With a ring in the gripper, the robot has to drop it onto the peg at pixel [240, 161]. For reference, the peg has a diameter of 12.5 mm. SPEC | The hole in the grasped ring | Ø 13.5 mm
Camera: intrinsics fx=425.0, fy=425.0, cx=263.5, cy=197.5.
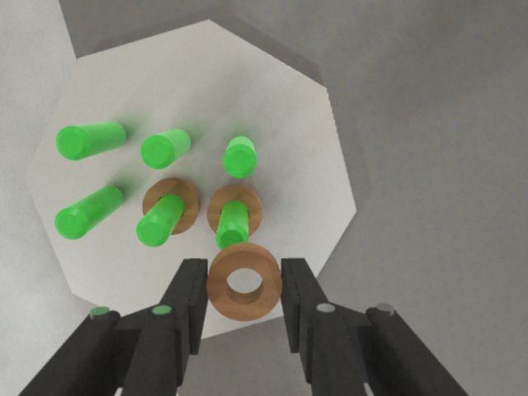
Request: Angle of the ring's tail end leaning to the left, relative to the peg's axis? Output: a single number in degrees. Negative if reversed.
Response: 0
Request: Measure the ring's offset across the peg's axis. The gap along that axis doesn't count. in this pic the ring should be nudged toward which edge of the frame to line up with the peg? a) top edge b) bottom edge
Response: a
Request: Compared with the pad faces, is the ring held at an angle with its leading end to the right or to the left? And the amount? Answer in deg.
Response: 0°
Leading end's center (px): (244, 276)
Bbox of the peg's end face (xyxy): [228, 150, 251, 173]
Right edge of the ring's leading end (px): (280, 275)
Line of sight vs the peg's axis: 7°
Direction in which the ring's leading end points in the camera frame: [-0.04, -0.20, 0.98]
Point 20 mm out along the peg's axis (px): (239, 169)
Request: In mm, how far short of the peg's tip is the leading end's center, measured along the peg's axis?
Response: Hard to tell when looking along the axis: probably 1 to 17 mm. A look from the side would help.
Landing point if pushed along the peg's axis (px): (244, 268)
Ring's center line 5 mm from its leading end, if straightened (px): (244, 281)
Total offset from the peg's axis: 42 mm
